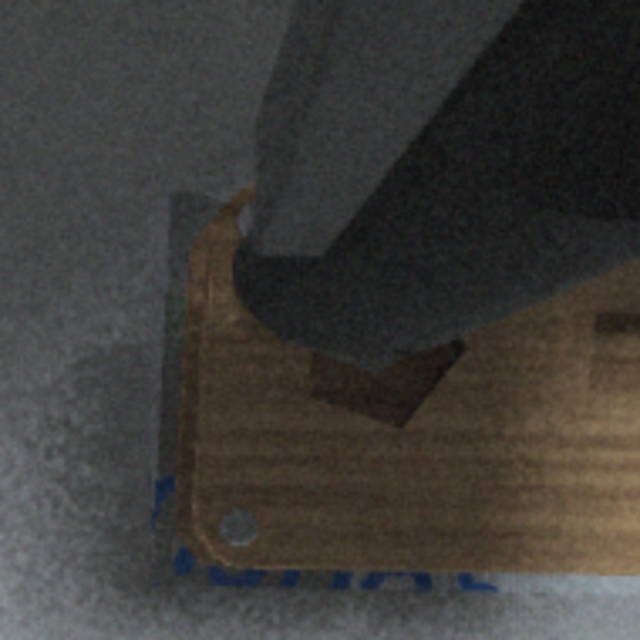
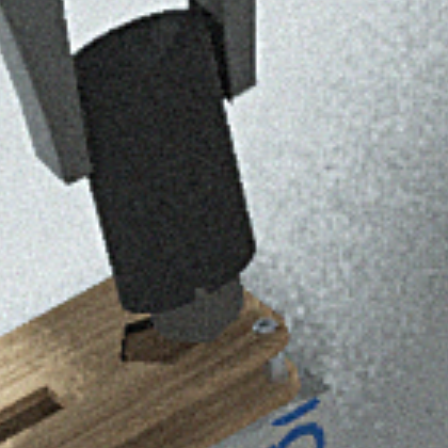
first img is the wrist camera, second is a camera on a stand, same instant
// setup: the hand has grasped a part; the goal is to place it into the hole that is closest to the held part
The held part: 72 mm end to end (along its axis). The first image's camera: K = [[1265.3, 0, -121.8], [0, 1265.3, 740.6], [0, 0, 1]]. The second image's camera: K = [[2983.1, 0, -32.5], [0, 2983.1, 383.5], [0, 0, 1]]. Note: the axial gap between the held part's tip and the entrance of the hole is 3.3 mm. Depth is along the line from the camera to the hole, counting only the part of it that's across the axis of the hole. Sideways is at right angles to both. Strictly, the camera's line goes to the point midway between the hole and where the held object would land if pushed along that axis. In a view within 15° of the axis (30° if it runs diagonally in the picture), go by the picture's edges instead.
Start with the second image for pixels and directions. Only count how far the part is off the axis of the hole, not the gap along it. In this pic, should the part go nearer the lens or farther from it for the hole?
Farther
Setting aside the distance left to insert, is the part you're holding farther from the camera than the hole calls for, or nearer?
Nearer
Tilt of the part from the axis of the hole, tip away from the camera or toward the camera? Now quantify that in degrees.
away, 0.6°
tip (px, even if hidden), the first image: [338, 294]
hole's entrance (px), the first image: [381, 346]
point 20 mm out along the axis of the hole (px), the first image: [441, 318]
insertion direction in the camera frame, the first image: [0.04, -0.14, 0.99]
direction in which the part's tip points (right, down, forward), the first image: [0.04, -0.13, 0.99]
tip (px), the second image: [199, 322]
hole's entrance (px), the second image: [162, 337]
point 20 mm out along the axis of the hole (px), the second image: [143, 264]
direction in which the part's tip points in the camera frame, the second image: [0.24, 0.77, 0.59]
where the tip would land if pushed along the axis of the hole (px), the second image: [202, 333]
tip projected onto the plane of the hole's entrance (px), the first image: [330, 299]
